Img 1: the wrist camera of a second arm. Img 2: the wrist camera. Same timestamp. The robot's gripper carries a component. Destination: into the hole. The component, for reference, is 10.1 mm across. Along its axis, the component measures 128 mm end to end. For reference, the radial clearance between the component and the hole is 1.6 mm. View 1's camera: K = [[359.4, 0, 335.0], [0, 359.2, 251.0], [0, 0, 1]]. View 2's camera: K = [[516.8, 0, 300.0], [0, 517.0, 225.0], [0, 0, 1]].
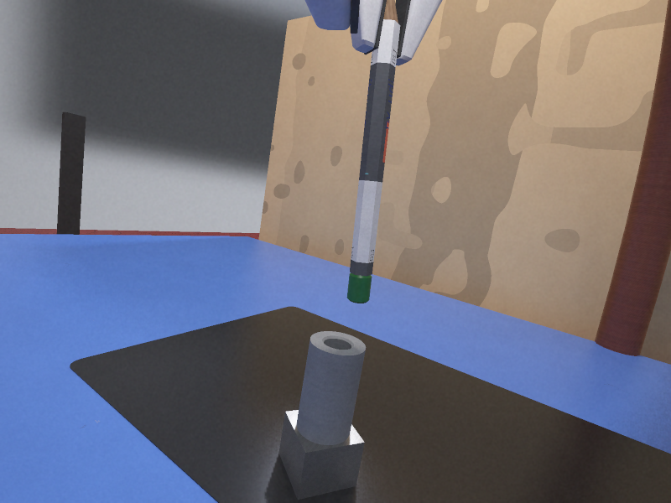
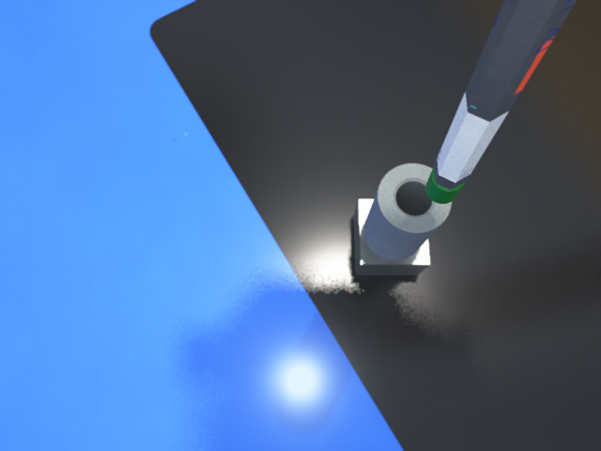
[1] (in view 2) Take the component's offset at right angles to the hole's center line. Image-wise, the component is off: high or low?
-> Low
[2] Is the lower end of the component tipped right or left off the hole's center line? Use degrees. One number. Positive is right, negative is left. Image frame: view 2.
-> 4.2
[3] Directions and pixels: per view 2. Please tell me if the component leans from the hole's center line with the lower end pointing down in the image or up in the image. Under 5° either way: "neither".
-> neither
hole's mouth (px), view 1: [338, 342]
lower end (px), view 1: [357, 300]
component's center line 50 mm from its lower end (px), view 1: [369, 188]
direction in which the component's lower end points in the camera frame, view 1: [-0.09, 0.98, 0.17]
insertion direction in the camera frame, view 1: [-0.16, 0.98, 0.15]
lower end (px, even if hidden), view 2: [441, 189]
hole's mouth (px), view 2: [414, 197]
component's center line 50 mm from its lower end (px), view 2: [483, 108]
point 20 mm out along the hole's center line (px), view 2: [427, 176]
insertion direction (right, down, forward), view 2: [0.00, 0.29, 0.96]
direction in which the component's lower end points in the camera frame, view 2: [0.07, 0.30, 0.95]
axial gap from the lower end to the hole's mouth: 22.7 mm
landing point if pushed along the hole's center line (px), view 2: [424, 212]
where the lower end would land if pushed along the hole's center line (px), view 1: [349, 347]
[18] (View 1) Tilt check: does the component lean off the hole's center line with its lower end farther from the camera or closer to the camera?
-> farther
